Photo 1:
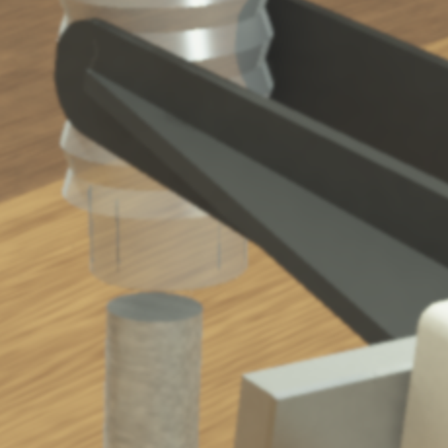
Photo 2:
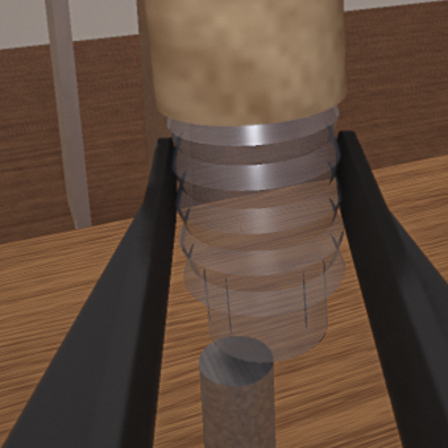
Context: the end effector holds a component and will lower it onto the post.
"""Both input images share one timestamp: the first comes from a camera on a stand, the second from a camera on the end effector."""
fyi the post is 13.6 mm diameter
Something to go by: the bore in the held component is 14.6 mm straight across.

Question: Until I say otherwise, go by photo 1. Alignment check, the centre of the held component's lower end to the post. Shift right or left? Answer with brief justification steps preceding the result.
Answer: Leading end at (168,267), post at (154,306)
Gap along the axis ≈ 3.3 mm
Pushed straight on, it lands at (167,289)
Its miss has a component of 12.8 px right
Scale that way ≈ 7.09 px/mm
Offset = 12.8 / 7.09 = 1.8 mm
=> Left
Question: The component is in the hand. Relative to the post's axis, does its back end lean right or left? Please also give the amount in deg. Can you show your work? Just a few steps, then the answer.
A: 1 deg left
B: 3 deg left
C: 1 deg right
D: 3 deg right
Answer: Leading end at (168,267)
30 mm back along its center line: (164,63)
If it were straight, that would be at (174,63)
The difference has a component of 9.8 px left
At about 7.23 px/mm, that's 9.8 / 7.23 = 1.4 mm
Its back end leans asin(1.4 / 30) = 3° that way, so its leading end points right
=> B
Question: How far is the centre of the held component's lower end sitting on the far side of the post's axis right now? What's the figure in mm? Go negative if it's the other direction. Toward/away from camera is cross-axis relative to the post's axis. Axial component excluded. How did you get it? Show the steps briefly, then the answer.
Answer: Photo 1: leading end at (168,267), post at (154,306)
Photo 2: leading end at (268,324), post at (236,359)
Let g be the gap along the axis, d the offset away from photo 1's camera, and s the offset to the right in photo 1
s ≈ 1.8 mm
In photo 1 it looks 5.7 mm out along the axis: 0.95 g + 0.32 d = 5.7
In photo 2 it looks 6.3 mm across the axis (right is positive): 0.61 d + 0.79 s = 6.3
Solving: g = 3.3 mm, d = 8.0 mm
=> 8.0
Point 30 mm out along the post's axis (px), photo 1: (160,100)
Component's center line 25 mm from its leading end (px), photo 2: (259,201)
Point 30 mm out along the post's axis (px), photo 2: (229,209)
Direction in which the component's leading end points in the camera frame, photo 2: [0.08, 0.97, 0.25]
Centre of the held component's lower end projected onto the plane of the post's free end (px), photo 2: (268,339)
